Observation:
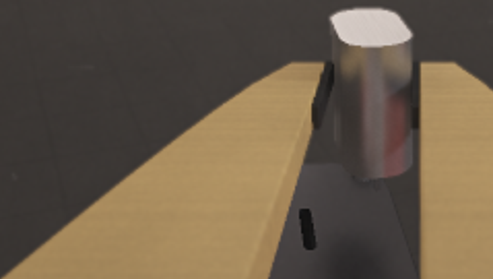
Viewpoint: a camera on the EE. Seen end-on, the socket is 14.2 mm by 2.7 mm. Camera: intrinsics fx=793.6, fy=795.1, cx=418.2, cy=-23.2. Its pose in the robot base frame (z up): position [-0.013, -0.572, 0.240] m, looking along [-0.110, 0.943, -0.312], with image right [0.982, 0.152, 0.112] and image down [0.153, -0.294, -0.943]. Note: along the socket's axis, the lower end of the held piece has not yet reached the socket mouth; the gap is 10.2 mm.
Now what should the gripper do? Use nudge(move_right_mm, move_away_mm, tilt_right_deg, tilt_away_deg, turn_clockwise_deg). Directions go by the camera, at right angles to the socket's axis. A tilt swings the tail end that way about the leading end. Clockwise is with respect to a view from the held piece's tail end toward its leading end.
nudge(-12.6, -5.5, 6, -5, 0)

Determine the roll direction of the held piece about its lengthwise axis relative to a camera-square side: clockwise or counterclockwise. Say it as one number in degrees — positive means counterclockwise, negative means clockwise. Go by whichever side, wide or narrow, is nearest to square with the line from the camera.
10

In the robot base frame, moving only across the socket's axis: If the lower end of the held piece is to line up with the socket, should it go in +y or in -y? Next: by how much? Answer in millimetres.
-y, 8 mm

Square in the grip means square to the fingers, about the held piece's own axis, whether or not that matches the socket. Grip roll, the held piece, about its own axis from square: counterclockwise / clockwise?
counterclockwise

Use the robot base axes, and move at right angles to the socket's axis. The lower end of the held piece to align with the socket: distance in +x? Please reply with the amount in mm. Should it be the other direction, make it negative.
-11

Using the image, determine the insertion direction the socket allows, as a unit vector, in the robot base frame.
[0.00, 0.00, -1.00]

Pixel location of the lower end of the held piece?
(372, 176)

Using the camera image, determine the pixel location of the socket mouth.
(307, 228)

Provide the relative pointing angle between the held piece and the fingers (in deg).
90 deg

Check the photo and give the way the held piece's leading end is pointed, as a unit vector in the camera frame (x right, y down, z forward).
[0.00, 0.97, 0.23]

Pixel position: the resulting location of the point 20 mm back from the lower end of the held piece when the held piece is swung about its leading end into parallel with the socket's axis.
(381, 91)

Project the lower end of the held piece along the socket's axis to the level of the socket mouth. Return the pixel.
(367, 216)
